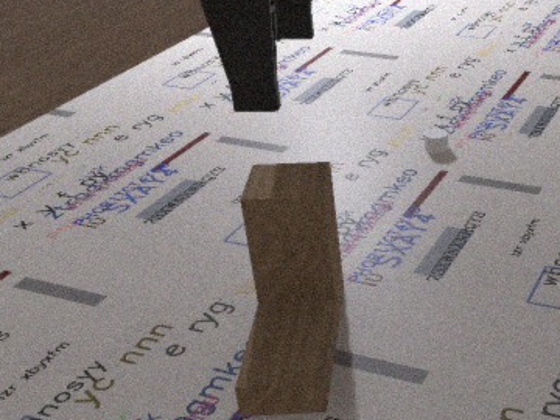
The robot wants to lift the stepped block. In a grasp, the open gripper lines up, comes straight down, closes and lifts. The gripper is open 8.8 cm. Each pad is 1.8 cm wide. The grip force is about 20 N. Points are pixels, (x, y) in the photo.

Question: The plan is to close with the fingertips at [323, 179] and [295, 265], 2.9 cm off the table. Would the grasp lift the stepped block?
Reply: No
